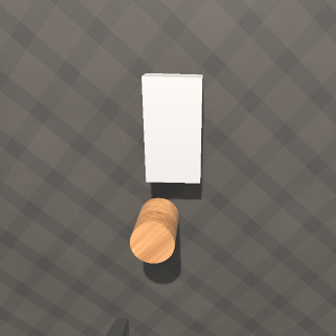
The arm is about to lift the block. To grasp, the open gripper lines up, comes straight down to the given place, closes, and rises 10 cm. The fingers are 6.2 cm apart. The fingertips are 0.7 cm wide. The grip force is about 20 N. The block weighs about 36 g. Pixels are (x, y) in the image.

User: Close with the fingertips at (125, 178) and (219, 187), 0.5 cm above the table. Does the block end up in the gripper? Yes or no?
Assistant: No
